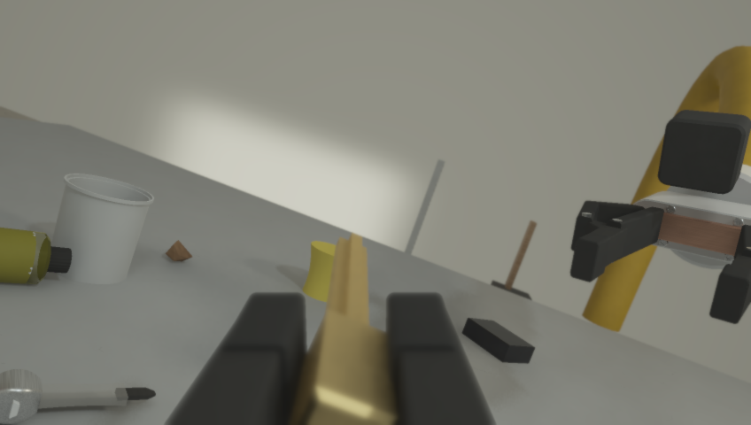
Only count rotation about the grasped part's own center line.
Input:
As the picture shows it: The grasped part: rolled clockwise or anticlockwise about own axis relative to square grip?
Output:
Clockwise
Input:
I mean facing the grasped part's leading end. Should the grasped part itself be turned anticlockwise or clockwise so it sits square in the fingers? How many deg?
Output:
24° clockwise
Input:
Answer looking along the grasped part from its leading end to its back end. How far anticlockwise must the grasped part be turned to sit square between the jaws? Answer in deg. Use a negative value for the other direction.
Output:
-24
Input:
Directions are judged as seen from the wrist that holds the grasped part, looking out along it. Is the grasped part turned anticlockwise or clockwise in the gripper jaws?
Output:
Clockwise
